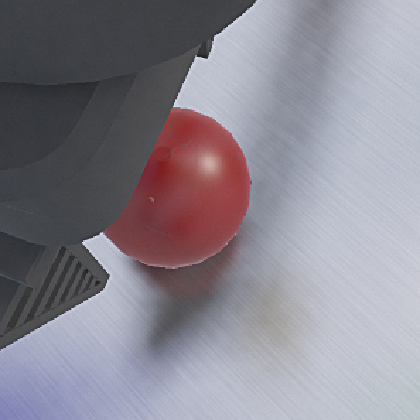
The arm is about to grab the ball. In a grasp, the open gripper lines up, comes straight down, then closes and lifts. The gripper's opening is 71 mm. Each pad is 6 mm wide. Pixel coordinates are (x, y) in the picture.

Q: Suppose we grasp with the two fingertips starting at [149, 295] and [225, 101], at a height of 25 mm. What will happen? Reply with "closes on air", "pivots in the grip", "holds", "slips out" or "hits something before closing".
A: holds
